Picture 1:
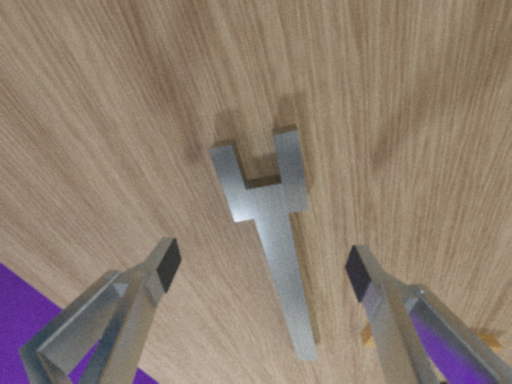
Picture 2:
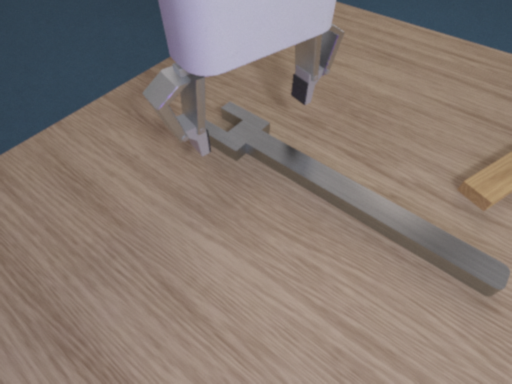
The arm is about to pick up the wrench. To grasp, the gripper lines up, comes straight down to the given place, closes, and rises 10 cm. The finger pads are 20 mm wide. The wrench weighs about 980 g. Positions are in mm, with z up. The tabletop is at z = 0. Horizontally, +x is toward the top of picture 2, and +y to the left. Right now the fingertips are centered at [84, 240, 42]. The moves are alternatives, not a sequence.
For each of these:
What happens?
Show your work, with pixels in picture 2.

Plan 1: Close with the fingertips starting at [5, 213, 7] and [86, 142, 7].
Open fingertips: [284, 212] and [349, 147]
Their height above the table: 7 mm
Way in: clear.
The fingers overlap it by 7 mm from their tips.
Width at the pads: 25 mm
Once gripped, the pads press on it head-on.
Weight: about 980 g
Center of mass: [317, 178], 1 mm horizontally from the middle of where it's gripped
The pads can hold that.
Answer: It's held firmly, and lifts cleanly.

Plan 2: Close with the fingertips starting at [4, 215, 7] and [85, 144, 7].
Open fingertips: [282, 213] and [347, 148]
Their height above the table: 7 mm
Way in: clear.
The fingers overlap it by 7 mm from their tips.
Width at the pads: 25 mm
Once gripped, the pads press on it head-on.
Weight: about 980 g
Center of mass: [317, 178], 0 mm horizontally from the middle of where it's gripped
The pads can hold that.
Answer: It's held firmly, and lifts cleanly.

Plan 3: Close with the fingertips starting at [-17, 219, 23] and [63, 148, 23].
Open fingertips: [280, 224] and [351, 152]
Their height above the table: 23 mm
Way in: clear.
Between the pads: nothing. They close 9 mm short of it.
Answer: The fingers miss it, and close on air.

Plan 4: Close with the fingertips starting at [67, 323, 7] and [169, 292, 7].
Open fingertips: [170, 160] and [210, 96]
Their height above the table: 7 mm
Way in: clear.
The fingers overlap it by 8 mm from their tips.
They meet a corner or a slope.
That's too steep for friction to hold.
Answer: It slips out as the fingers close.

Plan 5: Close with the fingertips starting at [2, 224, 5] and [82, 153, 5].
Open fingertips: [272, 217] and [339, 151]
Their height above the table: 5 mm
Way in: clear.
The fingers overlap it by 9 mm from their tips.
Width at the pads: 25 mm
Once gripped, the pads press on it head-on.
Weight: about 980 g
Center of mass: [317, 178], 5 mm horizontally from the middle of where it's gripped
The pads can hold that.
Answer: It's held firmly, and lifts cleanly.
